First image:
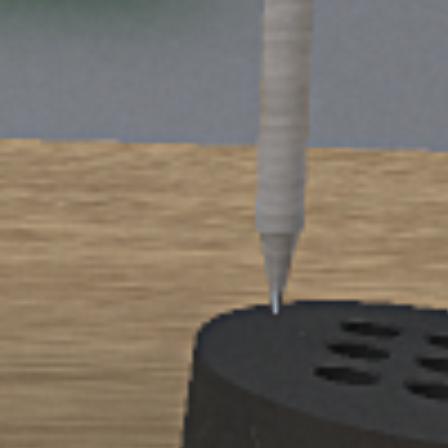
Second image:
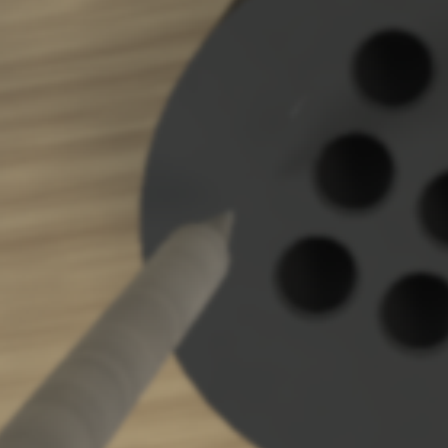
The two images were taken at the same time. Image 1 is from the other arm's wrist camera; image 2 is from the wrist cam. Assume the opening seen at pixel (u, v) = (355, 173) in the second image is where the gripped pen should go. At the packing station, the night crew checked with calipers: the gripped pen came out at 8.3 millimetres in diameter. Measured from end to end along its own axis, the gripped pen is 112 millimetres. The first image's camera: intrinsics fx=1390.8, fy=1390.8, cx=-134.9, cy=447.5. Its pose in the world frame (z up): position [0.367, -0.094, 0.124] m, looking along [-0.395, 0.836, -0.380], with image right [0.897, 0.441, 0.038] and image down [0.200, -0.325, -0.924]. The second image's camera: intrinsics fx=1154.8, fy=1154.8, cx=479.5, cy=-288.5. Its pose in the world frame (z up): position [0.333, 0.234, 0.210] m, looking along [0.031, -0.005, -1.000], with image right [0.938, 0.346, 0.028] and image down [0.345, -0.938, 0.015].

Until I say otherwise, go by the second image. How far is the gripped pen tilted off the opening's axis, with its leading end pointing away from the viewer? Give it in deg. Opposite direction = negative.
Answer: 3

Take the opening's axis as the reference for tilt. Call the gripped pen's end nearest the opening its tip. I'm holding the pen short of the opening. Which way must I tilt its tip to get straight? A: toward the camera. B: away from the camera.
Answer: A

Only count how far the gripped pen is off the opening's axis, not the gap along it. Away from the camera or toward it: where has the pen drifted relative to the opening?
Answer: Away from it

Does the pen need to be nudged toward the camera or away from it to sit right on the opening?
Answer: Toward it

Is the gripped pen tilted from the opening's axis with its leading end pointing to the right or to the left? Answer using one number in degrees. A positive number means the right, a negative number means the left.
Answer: 7

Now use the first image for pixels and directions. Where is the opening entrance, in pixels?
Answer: (359, 348)

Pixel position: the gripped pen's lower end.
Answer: (275, 314)

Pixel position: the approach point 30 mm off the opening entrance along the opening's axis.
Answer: (388, 186)

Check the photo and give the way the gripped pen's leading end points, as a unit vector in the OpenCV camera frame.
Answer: [0.04, 0.96, 0.29]

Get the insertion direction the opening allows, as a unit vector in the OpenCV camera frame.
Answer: [-0.04, 0.92, 0.38]

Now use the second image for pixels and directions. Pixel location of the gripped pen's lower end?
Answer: (230, 214)

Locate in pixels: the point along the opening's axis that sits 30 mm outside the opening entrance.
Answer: (334, 281)

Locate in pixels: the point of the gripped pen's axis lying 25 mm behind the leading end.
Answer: (168, 293)

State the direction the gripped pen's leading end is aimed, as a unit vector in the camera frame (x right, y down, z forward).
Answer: [0.06, 0.07, 1.00]

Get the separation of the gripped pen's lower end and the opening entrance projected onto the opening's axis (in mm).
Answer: 6.3

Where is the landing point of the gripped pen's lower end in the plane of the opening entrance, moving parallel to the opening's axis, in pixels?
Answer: (238, 194)

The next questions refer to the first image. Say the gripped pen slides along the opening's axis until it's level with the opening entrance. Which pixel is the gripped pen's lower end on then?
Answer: (270, 347)
